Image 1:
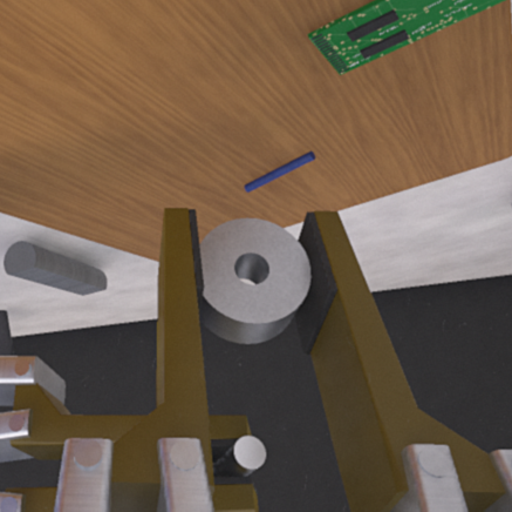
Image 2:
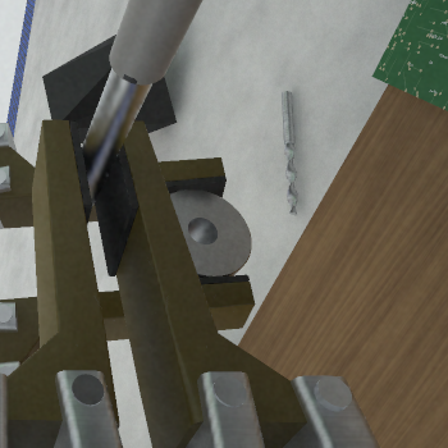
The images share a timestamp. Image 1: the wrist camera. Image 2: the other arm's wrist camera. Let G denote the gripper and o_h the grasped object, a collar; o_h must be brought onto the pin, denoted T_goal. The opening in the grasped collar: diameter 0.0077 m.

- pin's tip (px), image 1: [250, 452]
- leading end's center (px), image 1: [243, 293]
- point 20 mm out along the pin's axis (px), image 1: [272, 433]
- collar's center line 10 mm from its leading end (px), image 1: [248, 277]
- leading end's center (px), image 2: [202, 230]
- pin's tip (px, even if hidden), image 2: [70, 218]
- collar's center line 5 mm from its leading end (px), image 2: [195, 239]
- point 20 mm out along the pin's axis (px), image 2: [58, 246]
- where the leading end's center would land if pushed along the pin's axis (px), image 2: [213, 219]
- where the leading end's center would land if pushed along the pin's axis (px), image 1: [237, 305]
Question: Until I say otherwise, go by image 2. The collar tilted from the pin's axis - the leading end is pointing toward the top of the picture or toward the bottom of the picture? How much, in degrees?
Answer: up, 5°
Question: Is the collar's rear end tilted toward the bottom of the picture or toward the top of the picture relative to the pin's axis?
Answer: down
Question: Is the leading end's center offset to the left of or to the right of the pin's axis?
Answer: right
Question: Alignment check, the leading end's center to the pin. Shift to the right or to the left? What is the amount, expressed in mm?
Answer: left, 35.4 mm
